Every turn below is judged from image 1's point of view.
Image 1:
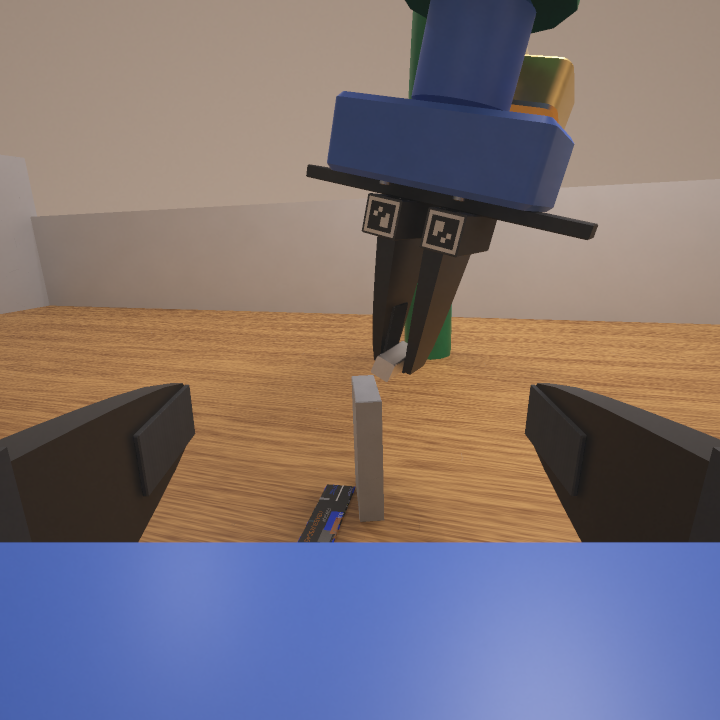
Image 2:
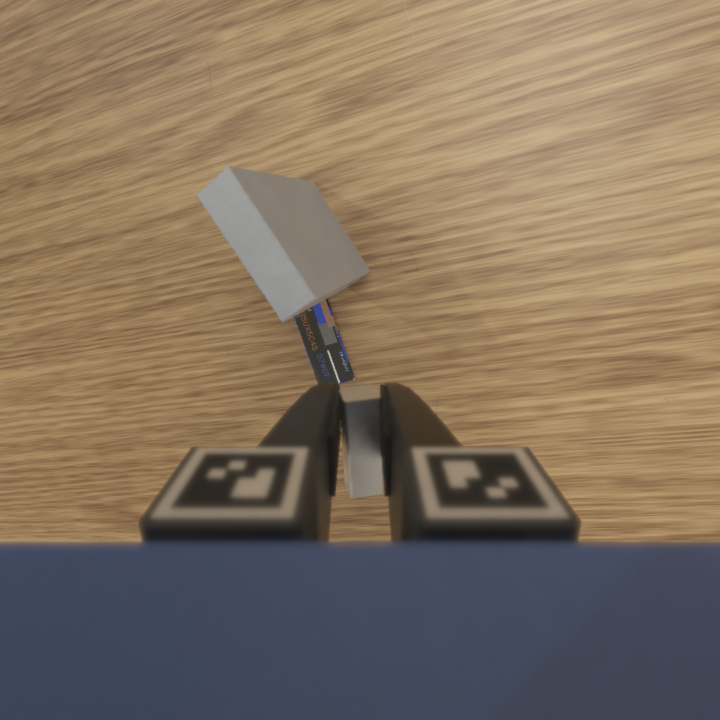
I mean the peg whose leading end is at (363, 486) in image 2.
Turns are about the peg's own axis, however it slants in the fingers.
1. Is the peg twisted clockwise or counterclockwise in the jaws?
Clockwise
